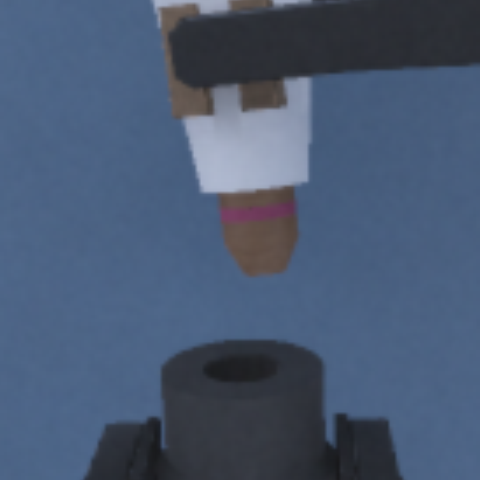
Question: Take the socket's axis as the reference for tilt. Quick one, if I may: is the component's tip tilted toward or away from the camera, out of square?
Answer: Toward
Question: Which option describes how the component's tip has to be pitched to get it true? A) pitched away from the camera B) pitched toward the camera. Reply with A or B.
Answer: A
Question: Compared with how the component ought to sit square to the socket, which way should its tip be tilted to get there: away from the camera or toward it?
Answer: Away from the camera
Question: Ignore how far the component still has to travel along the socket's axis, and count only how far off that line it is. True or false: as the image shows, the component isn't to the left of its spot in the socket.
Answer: True
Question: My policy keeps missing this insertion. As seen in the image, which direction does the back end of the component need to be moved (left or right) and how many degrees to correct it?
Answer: Right, 4 degrees
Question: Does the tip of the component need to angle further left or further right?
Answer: Further left
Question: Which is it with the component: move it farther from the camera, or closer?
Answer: Move it farther from the camera, 4 mm.
